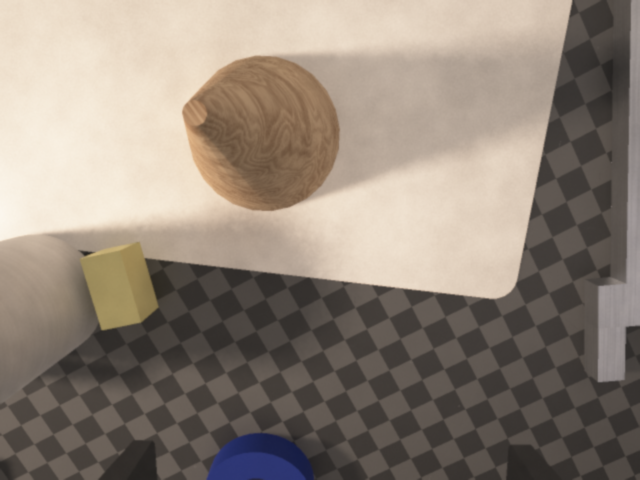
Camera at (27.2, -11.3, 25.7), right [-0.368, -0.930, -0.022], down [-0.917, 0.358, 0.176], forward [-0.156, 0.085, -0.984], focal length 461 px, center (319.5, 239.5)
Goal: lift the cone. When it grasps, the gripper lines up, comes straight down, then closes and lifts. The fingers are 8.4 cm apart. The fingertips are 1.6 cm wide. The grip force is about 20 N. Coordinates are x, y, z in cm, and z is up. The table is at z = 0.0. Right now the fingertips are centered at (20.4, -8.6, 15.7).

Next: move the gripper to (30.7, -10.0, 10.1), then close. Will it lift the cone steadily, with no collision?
No.

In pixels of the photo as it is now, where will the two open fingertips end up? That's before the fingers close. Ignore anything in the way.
(125, 72) and (383, 70)

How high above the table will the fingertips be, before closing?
10.1 cm

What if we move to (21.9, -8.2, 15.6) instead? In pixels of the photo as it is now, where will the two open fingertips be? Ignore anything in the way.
(115, 415) and (468, 418)

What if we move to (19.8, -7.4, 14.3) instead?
(147, 464) and (451, 468)

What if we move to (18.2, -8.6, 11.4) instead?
(231, 436) and (477, 439)
